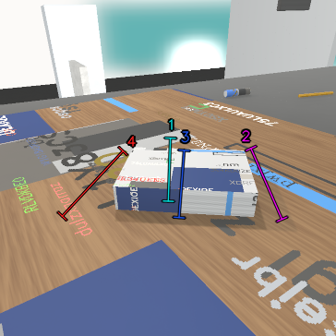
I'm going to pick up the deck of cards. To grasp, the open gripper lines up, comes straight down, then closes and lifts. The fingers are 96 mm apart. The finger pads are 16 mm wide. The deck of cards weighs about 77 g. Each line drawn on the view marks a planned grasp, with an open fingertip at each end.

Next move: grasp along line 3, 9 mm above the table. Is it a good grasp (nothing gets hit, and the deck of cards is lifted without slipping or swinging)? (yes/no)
yes
